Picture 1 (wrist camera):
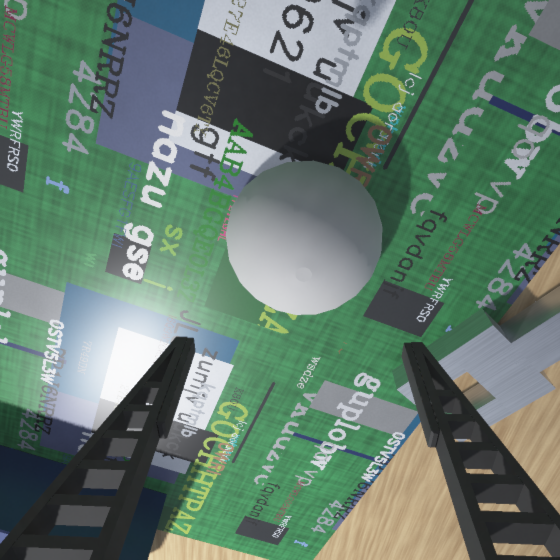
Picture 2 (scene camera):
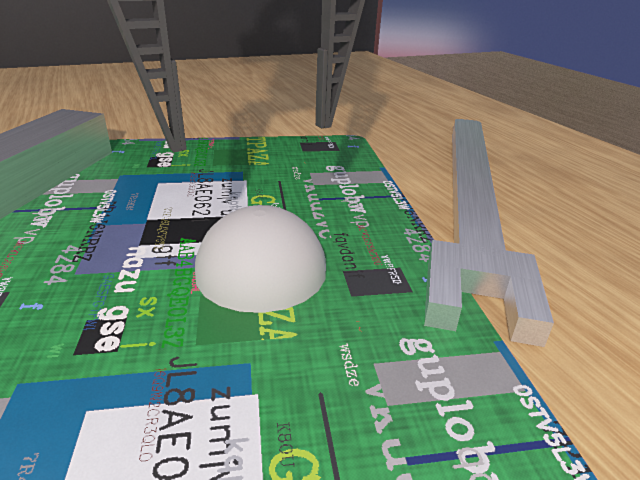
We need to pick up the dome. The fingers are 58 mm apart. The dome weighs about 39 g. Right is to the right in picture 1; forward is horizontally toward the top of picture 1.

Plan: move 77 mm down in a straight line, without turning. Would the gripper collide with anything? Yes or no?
Yes
